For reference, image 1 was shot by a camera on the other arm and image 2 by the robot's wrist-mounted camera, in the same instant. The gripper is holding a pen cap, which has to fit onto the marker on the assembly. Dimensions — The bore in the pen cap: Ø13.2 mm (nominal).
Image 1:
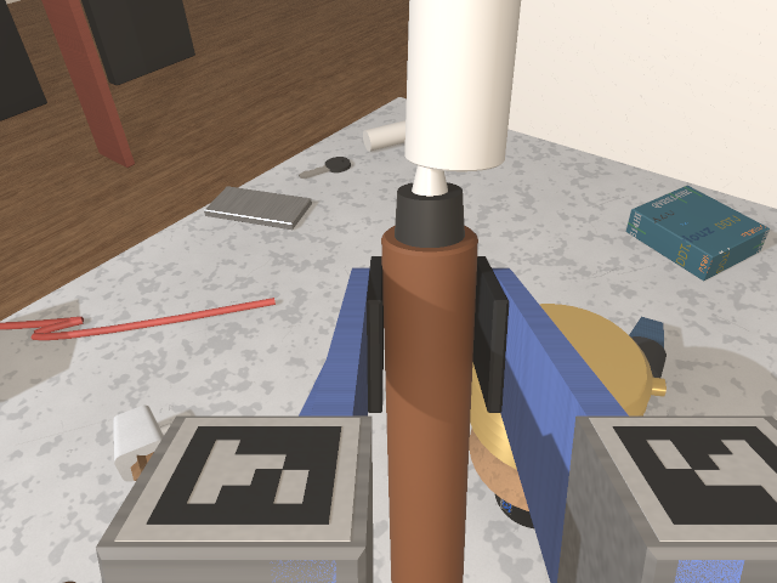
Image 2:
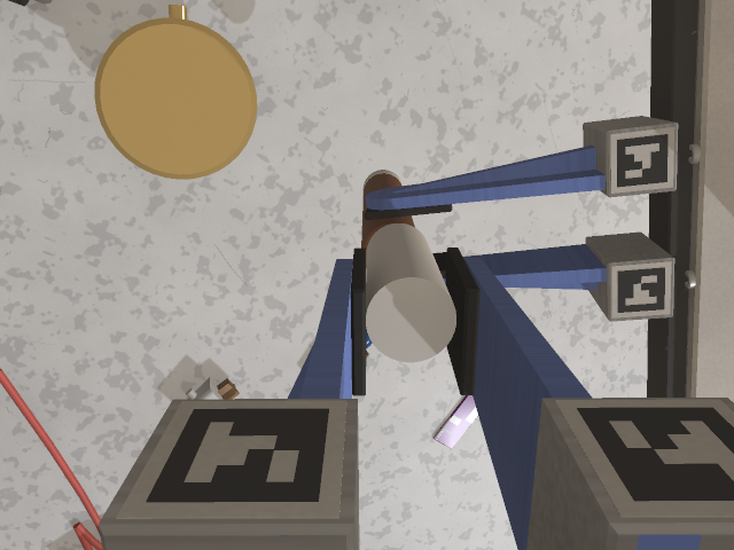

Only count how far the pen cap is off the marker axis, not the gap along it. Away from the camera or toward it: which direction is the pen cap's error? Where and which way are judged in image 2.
Toward the camera.
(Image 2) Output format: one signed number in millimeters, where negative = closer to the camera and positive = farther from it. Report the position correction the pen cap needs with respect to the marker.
4
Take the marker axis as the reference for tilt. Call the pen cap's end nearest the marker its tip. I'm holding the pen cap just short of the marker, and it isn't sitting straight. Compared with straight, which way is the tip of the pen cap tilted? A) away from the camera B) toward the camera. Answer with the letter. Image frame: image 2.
A
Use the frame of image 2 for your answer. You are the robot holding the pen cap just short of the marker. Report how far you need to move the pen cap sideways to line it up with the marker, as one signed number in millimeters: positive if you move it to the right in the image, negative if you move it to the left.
-2 mm
